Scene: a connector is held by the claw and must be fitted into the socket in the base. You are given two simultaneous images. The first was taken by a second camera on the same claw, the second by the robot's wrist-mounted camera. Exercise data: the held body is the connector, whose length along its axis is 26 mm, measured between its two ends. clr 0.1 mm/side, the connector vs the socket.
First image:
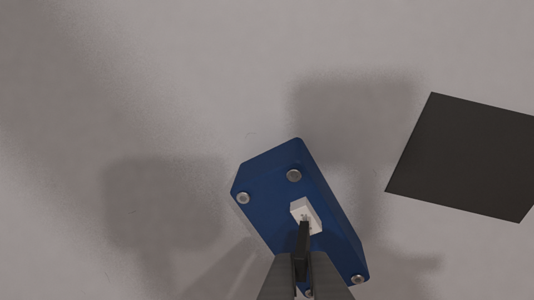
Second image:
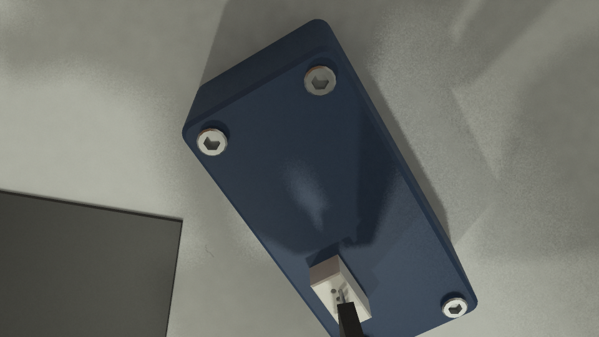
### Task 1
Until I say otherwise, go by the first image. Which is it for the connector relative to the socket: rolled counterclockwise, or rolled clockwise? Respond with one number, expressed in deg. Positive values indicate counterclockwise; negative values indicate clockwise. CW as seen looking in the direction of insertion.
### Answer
-24

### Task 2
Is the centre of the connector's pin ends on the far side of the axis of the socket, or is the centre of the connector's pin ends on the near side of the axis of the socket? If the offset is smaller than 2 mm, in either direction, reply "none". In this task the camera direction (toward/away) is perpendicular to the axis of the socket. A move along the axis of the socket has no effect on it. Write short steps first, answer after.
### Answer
The first image: tip at (306, 222), socket at (306, 222)
The second image: tip at (341, 304), socket at (341, 303)
Let g be the gap along the axis, d the offset away from the first image's camera, and s the offset to the right in the first image
s ≈ 0.1 mm
In the first image it looks 0.1 mm out along the axis: 0.63 g + 0.77 d = 0.1
In the second image it looks 0.2 mm out along the axis: 0.65 g - 0.76 d - 0.05 s = 0.2
Solving: g = 0.2 mm, d = -0.1 mm
Answer: none

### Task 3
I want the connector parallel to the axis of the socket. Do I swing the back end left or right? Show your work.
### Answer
Tip at (306, 222)
20 mm back along its center line: (301, 257)
If it were straight, that would be at (307, 258)
The difference has a component of 5.4 px left
At about 2.78 px/mm, that's 5.4 / 2.78 = 1.9 mm
Its back end leans asin(1.9 / 20) = 5° that way, so its tip points right
Answer: right

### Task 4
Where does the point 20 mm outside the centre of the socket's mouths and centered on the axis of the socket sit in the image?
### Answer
(307, 257)

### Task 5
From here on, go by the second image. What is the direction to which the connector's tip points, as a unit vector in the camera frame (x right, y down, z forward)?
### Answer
[-0.12, -0.46, 0.88]

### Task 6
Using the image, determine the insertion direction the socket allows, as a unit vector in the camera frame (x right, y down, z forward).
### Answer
[-0.03, -0.45, 0.89]

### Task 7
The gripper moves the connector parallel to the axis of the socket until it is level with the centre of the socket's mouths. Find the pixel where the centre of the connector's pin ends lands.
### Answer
(341, 303)

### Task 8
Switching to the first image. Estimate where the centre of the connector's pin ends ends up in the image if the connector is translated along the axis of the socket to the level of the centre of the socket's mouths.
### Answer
(306, 222)

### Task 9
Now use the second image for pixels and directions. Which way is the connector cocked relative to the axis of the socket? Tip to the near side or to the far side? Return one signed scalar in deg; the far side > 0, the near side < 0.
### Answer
-1

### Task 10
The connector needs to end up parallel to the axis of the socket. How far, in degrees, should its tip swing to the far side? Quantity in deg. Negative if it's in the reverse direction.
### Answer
1
